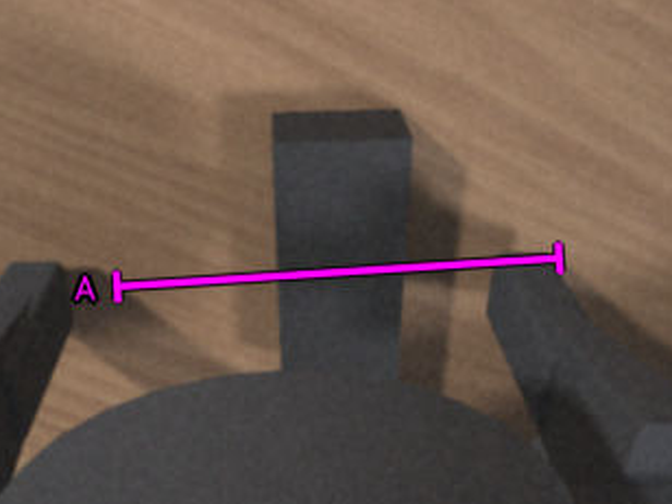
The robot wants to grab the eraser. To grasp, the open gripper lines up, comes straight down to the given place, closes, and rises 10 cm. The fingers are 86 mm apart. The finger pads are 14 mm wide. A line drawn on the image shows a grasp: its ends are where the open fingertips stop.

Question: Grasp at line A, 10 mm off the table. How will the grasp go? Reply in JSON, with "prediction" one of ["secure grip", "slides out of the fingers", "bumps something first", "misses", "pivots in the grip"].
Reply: {"prediction": "secure grip"}
